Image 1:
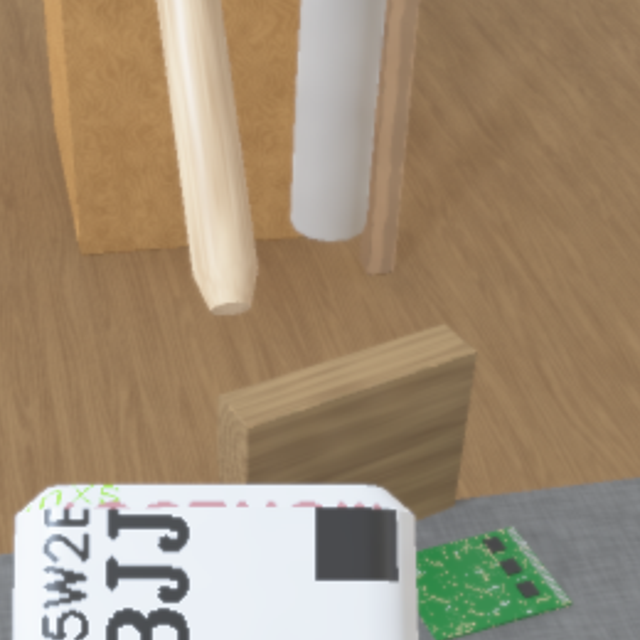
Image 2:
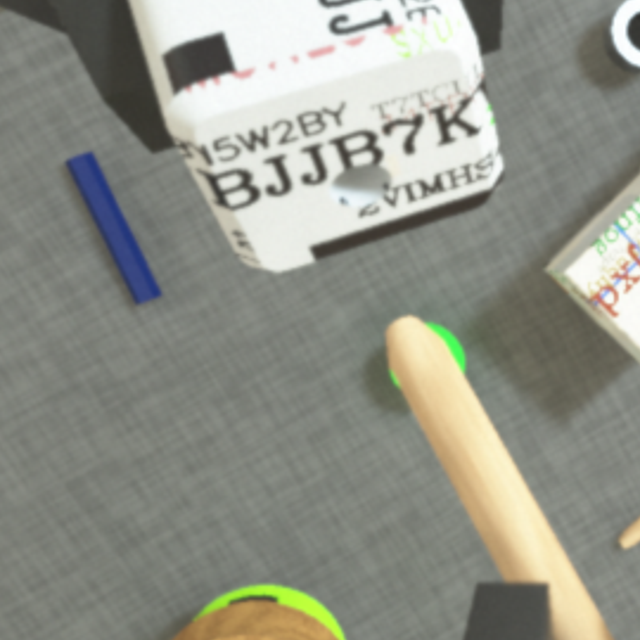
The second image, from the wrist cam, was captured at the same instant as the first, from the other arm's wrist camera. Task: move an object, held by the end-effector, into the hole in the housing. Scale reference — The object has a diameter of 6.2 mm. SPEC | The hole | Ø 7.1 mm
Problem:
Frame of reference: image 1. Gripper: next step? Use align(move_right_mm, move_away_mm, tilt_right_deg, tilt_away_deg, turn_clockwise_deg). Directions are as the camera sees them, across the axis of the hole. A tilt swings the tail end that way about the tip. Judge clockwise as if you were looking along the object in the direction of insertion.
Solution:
align(-1.2, 1.0, 7, 2, 0)
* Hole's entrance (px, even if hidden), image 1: (219, 525)
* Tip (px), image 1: (230, 308)
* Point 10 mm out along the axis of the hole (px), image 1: (218, 420)
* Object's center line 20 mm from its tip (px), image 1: (203, 109)
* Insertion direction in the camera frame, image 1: [0.01, 0.98, -0.18]
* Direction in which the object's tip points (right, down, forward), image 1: [0.14, 0.98, -0.14]
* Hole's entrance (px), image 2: (361, 185)
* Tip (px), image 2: (402, 329)
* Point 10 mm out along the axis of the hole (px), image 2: (386, 254)
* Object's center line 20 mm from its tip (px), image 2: (484, 476)
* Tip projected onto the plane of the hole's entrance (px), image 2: (349, 183)
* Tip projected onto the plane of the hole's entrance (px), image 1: (231, 523)
